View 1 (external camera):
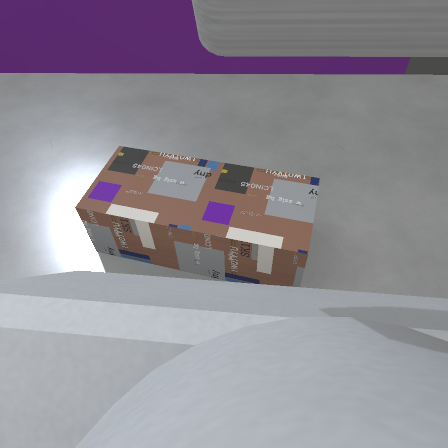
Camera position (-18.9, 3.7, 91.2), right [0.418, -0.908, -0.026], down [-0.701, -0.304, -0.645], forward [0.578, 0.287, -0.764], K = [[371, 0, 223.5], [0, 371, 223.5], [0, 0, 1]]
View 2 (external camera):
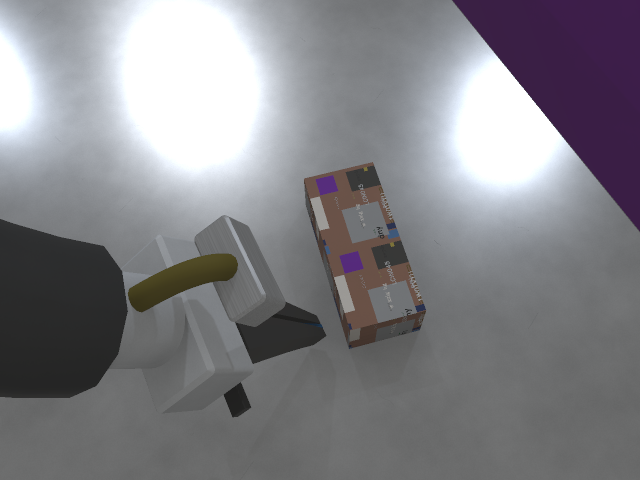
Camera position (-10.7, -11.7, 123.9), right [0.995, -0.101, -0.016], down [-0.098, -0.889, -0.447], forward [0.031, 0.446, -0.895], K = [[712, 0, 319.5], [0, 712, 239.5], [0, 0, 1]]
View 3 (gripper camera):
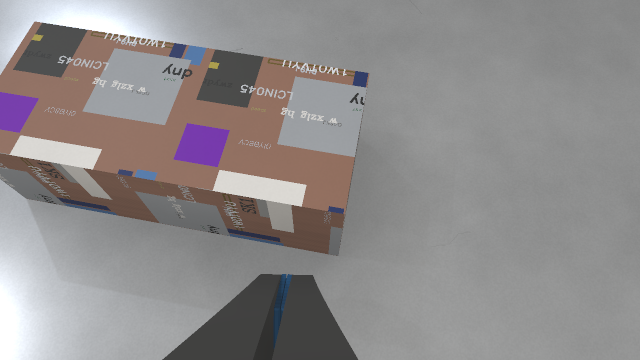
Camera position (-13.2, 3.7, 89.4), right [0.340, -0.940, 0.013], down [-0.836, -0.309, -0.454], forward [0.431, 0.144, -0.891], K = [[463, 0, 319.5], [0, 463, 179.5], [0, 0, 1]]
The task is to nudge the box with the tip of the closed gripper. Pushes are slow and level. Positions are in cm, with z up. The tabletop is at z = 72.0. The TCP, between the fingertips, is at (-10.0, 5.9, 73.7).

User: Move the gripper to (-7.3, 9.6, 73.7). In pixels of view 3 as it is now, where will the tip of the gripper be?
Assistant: (221, 190)

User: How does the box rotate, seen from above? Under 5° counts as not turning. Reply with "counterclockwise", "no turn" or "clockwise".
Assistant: counterclockwise

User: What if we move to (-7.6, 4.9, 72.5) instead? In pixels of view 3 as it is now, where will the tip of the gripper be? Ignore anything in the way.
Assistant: (336, 249)

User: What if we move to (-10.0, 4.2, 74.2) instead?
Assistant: (332, 304)

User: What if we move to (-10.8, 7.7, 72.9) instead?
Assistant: (231, 302)

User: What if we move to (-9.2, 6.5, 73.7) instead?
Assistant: (279, 263)

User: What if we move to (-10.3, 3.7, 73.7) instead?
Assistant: (345, 322)

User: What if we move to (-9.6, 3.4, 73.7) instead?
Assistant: (359, 307)
